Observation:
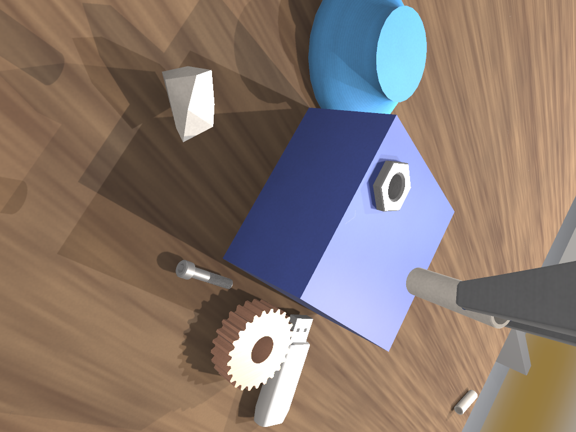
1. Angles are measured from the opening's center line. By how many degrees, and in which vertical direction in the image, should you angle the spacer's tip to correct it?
3° up

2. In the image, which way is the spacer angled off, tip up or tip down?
Tip down

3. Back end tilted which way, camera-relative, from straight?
Toward the camera.

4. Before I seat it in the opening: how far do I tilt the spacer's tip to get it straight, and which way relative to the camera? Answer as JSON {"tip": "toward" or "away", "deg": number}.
{"tip": "toward", "deg": 19}

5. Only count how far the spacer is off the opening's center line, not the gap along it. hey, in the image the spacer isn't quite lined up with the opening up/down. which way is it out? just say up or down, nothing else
down

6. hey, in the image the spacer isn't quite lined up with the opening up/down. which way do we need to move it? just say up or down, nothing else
up

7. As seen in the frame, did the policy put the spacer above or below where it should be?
Below

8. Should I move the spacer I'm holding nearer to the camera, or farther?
I should move it farther.

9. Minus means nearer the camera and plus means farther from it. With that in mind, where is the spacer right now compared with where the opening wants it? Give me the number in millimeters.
-8.5 mm
